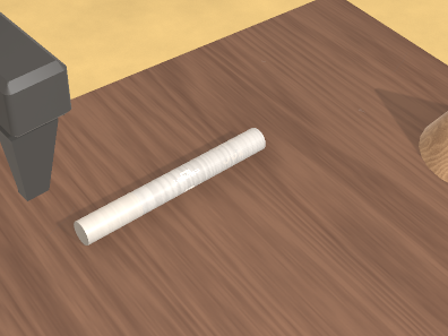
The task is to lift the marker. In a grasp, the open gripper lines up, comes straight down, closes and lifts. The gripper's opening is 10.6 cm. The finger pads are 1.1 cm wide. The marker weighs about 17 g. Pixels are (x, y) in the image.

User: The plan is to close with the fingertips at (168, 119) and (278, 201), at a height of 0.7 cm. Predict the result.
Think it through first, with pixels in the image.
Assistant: Way in: clear.
The fingers overlap it by 0.9 cm from their tips.
Width at the pads: 1.6 cm
Once gripped, the pads press on it head-on.
Weight: about 17 g
Center of mass: (173, 183), 3.9 cm horizontally from the middle of where it's gripped
The pads can hold that.
Answer: It's held firmly, and lifts cleanly.
